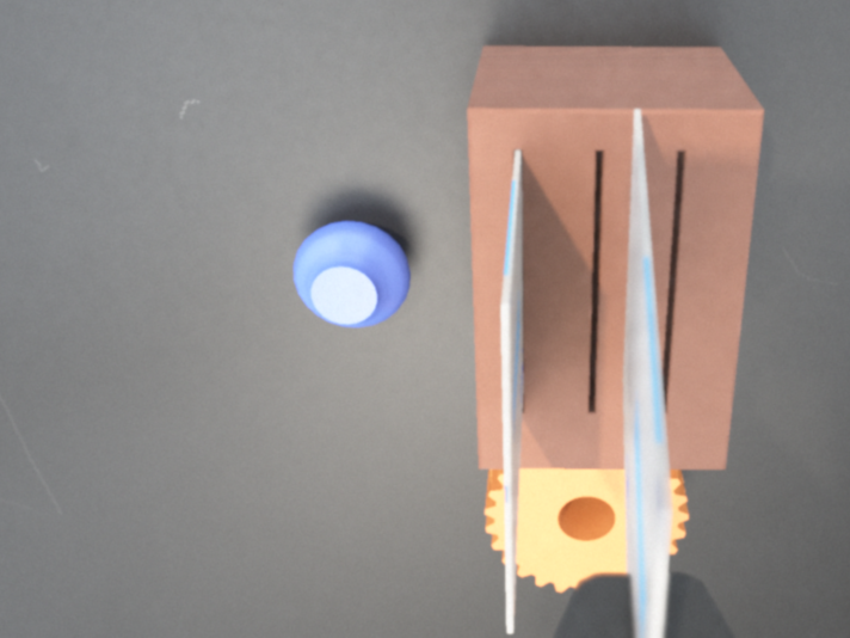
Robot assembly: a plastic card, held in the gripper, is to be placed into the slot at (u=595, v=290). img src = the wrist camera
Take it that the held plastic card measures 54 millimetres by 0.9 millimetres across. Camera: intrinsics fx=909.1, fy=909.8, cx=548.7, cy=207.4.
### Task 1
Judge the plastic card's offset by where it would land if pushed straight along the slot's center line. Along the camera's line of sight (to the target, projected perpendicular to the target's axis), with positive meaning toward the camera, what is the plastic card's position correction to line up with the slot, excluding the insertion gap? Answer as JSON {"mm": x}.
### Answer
{"mm": -9}

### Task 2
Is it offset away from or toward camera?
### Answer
Toward

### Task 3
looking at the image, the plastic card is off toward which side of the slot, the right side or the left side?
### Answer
the right side

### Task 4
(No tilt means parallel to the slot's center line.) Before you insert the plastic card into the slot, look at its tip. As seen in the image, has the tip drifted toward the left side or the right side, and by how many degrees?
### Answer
The right side, 4 degrees

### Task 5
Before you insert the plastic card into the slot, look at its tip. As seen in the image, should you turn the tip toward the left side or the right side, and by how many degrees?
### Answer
The left side, 4 degrees

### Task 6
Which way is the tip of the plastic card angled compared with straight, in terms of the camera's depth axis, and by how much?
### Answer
Toward the camera, 2°

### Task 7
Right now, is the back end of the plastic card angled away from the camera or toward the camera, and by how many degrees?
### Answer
Away from the camera, 2 degrees
